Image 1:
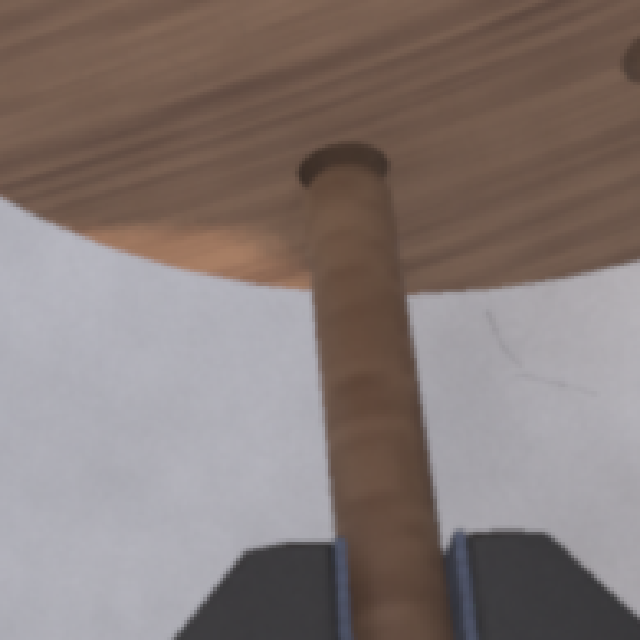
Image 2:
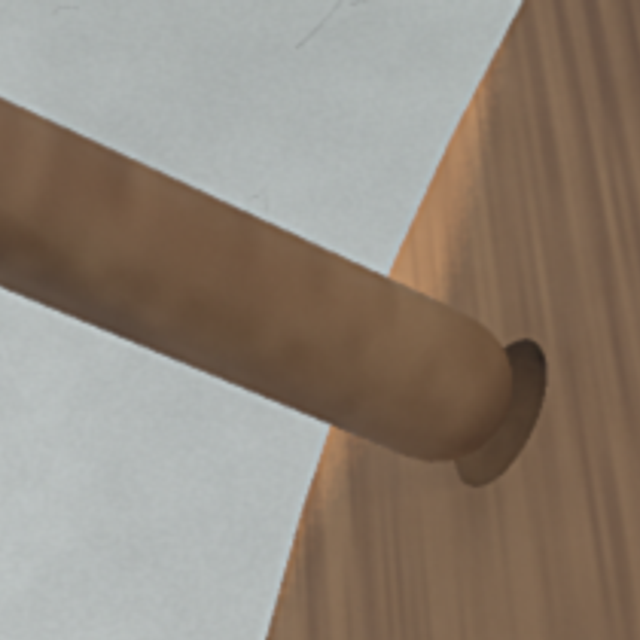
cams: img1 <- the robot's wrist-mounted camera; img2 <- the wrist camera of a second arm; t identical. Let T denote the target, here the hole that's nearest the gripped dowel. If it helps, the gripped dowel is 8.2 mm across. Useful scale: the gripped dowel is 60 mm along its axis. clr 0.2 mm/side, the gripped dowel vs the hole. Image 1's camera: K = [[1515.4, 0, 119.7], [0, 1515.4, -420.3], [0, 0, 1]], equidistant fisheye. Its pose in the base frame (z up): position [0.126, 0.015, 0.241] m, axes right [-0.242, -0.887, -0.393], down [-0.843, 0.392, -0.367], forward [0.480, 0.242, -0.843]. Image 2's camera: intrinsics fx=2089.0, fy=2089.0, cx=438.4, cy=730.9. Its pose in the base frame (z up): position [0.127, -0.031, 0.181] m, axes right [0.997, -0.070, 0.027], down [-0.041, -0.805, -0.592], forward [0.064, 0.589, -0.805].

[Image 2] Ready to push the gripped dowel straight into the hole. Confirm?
Yes. It's lined up and straight, so push it straight in.
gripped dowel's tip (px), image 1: [343, 172]
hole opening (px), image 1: [343, 170]
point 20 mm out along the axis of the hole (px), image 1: [363, 350]
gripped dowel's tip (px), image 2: [496, 412]
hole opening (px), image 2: [499, 412]
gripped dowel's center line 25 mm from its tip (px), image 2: [80, 228]
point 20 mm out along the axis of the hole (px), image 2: [175, 267]
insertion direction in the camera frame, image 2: [0.82, 0.29, 0.49]
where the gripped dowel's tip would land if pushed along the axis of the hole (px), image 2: [498, 413]
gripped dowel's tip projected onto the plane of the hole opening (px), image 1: [343, 170]
